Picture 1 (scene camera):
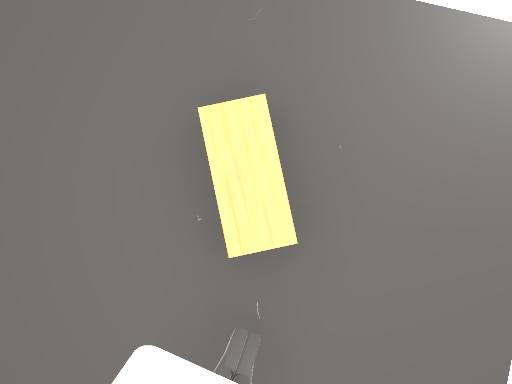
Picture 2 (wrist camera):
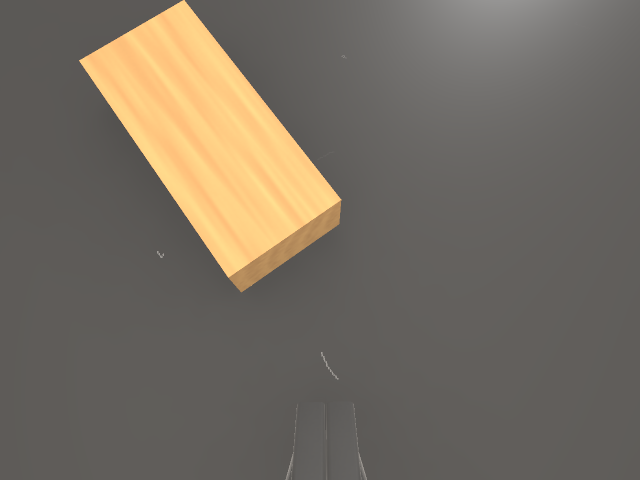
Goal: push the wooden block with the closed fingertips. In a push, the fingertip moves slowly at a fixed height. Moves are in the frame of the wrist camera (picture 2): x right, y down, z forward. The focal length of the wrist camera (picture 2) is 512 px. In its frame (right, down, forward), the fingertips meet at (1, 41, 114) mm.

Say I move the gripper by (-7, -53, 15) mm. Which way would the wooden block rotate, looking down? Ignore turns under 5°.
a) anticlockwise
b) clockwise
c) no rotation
a

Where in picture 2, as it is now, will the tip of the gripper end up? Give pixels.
(297, 195)

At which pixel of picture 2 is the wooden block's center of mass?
(212, 144)

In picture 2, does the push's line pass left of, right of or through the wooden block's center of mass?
Right of it
